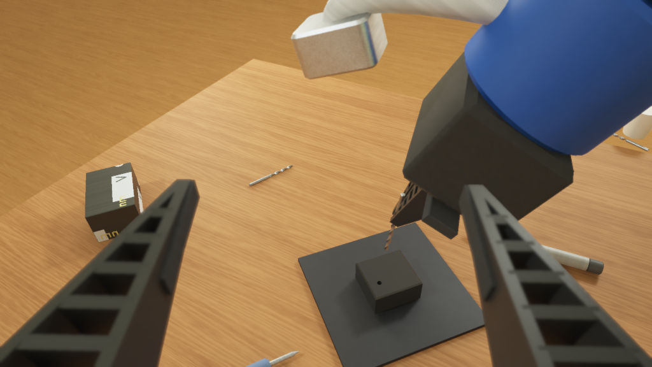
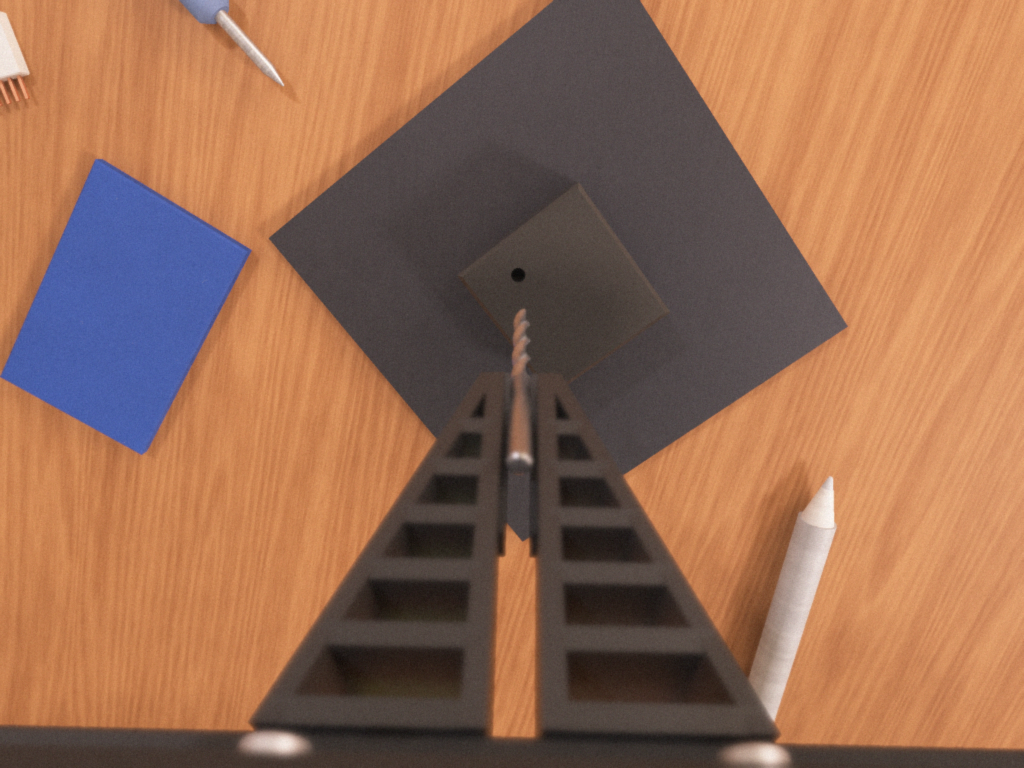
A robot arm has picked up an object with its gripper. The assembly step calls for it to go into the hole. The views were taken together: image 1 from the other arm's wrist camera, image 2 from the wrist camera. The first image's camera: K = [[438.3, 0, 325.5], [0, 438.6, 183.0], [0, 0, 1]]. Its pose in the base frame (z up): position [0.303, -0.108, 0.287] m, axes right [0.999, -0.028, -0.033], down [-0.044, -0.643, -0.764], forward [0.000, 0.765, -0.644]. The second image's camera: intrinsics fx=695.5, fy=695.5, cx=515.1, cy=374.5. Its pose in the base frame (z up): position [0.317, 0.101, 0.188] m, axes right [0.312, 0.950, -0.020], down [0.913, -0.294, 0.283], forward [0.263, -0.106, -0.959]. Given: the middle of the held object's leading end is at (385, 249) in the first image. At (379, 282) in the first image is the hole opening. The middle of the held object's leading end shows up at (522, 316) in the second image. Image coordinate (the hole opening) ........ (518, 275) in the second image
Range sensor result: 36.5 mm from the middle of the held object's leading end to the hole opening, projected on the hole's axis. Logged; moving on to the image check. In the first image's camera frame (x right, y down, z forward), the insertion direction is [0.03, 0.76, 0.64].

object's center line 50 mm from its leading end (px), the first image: (402, 196)
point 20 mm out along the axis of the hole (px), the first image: (380, 265)
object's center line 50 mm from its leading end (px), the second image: (519, 456)
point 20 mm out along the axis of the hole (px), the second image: (516, 288)
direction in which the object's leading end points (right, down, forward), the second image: [0.02, -0.42, 0.91]
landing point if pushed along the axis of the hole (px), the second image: (523, 285)
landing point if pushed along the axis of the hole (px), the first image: (383, 282)
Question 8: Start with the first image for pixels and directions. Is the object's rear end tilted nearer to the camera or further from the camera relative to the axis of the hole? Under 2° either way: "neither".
neither
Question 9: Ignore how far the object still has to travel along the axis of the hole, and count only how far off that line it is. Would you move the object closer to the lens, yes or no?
Yes
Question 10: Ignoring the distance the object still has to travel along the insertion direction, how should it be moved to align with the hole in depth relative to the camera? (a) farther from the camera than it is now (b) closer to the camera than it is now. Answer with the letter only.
b
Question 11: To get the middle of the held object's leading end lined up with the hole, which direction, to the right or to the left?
left
